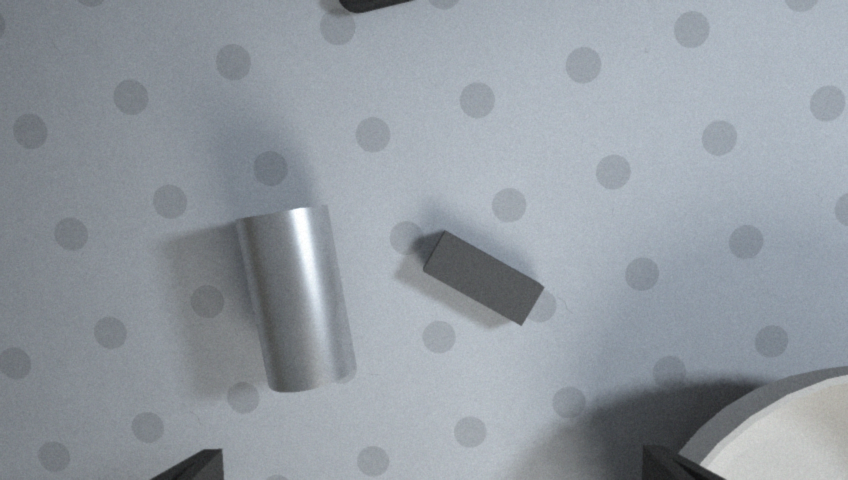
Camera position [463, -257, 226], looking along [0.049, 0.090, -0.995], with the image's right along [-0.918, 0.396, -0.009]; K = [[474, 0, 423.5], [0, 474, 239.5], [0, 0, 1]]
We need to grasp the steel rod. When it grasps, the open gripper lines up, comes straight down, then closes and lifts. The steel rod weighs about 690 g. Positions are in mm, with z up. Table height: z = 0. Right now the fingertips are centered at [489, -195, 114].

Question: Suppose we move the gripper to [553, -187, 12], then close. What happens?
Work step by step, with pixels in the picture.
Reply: Open fingertips: [200, 406] and [421, 404]
Their height above the table: 12 mm
Way in: clear.
Between the pads: nothing. They close 11 mm to the side of it.
Answer: The fingers miss it, and close on air.
